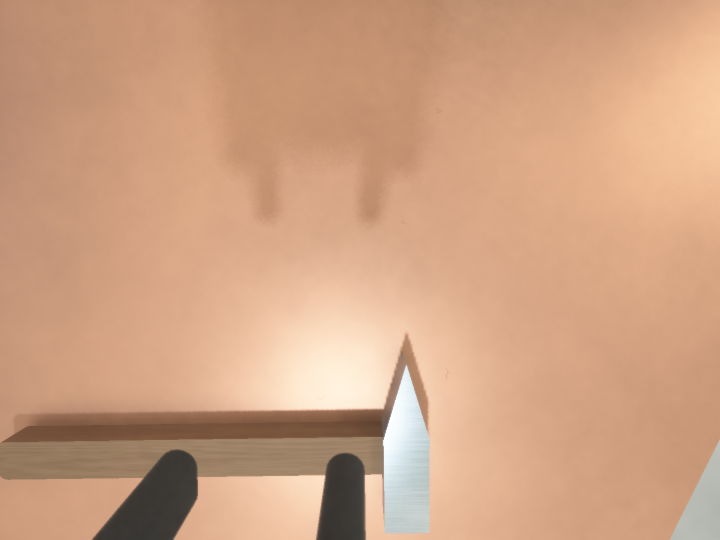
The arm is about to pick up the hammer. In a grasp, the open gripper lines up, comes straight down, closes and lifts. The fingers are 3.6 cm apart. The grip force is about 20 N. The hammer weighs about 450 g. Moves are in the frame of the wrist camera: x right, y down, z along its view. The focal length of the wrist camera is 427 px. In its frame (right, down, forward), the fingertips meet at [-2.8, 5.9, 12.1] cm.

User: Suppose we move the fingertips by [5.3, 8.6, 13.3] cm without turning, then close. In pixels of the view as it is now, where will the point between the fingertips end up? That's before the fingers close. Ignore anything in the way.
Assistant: [401, 513]

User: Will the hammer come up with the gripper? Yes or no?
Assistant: Yes

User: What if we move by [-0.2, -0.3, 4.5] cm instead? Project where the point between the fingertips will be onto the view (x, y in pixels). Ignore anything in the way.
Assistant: [284, 414]

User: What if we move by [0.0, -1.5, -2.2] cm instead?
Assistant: [241, 460]

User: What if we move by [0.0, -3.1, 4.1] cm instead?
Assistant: [287, 345]

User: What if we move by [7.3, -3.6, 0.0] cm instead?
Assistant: [519, 353]
